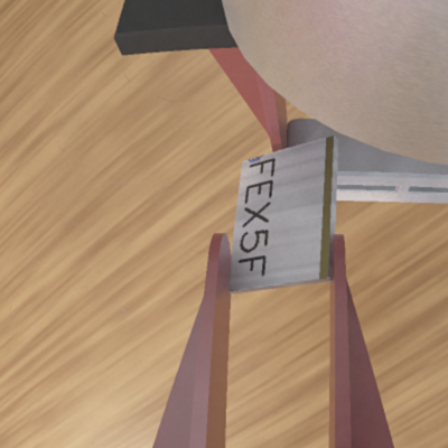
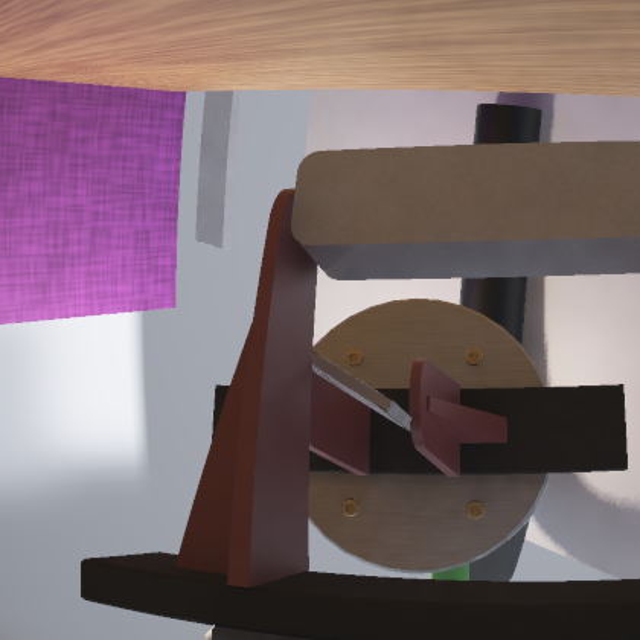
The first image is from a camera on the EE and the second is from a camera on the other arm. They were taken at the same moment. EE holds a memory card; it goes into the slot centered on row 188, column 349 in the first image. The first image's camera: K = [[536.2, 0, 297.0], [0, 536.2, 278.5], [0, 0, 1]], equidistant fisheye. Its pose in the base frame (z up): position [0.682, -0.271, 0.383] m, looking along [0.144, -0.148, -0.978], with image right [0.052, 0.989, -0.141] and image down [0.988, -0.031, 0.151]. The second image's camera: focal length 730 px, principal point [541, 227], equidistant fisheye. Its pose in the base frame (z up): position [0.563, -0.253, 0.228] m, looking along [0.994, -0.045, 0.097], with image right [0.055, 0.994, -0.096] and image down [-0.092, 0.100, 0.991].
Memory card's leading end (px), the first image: [288, 150]
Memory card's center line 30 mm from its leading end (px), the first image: [278, 277]
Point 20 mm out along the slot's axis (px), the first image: [351, 260]
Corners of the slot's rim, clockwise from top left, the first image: [301, 184], [398, 186], [396, 192], [301, 190]
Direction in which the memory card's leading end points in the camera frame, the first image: [0.06, -0.94, 0.33]
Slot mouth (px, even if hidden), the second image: [422, 238]
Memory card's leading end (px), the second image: [328, 367]
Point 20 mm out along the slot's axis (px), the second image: [438, 276]
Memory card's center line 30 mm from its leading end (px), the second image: [363, 397]
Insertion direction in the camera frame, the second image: [0.00, -0.38, -0.93]
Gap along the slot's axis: 2.0 mm
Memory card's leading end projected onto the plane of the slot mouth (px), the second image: [324, 365]
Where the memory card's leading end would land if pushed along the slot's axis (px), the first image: [288, 142]

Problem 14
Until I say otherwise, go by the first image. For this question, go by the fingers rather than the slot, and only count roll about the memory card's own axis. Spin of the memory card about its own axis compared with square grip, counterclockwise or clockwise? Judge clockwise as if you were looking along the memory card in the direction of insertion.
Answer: Counterclockwise

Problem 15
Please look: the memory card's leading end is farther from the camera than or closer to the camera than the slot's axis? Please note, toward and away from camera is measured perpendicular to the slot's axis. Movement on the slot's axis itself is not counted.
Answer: Closer

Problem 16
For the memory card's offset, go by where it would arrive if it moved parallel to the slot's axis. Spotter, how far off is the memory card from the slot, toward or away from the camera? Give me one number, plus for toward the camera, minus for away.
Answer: +21.5 mm

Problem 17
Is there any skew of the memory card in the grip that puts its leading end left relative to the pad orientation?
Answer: No

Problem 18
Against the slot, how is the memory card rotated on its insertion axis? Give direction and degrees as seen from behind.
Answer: Anticlockwise 30°

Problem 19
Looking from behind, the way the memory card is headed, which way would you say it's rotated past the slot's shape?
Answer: Counterclockwise.

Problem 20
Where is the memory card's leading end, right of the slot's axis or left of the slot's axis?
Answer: Left

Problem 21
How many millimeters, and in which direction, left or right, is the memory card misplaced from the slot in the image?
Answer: 14.7 mm, left

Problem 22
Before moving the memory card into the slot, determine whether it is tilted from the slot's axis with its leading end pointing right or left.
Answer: Right

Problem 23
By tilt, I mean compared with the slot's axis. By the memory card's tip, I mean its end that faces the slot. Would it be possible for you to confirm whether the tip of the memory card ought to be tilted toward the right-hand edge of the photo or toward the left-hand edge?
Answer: It ought to be tilted toward the left-hand edge.
